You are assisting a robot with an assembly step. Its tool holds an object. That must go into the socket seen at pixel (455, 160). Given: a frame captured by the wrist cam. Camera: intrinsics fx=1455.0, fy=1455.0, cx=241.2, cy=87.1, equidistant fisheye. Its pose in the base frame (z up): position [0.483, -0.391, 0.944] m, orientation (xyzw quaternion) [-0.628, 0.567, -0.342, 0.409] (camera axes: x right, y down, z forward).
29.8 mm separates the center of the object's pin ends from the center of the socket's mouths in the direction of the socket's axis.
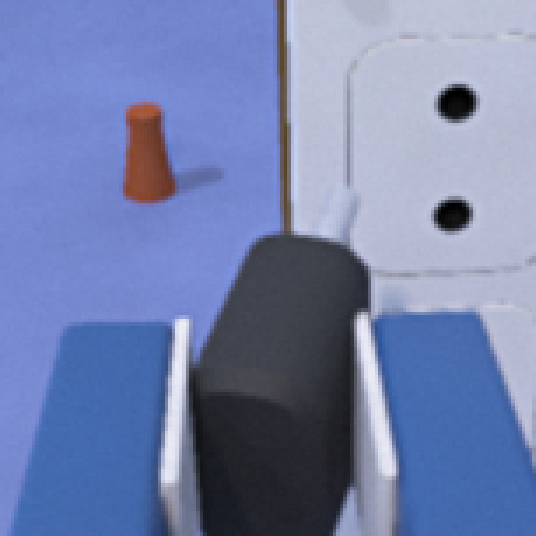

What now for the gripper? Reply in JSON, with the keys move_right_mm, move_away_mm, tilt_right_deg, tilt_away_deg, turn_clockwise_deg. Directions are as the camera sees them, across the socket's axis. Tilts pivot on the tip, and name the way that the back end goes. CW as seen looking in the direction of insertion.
{"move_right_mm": 17.6, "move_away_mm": 6.4, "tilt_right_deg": 19, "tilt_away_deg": -4, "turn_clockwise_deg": 0}
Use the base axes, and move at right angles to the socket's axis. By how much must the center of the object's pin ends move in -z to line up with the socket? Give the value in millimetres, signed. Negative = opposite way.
2.9
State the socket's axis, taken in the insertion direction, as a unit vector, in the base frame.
[0.99, 0.13, 0.00]
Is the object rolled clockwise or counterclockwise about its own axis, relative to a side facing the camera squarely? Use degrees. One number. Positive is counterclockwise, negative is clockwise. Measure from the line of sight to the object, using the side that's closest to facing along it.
17
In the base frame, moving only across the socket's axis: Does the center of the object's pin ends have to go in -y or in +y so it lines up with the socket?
-y
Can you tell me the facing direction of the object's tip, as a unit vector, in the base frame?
[0.97, -0.18, 0.13]
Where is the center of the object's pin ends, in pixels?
[345, 255]
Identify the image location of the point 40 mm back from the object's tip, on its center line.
[257, 482]
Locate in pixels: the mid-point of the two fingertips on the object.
[274, 407]
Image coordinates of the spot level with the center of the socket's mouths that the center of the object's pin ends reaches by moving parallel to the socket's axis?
[331, 147]
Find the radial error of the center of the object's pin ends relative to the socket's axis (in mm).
18.7 mm
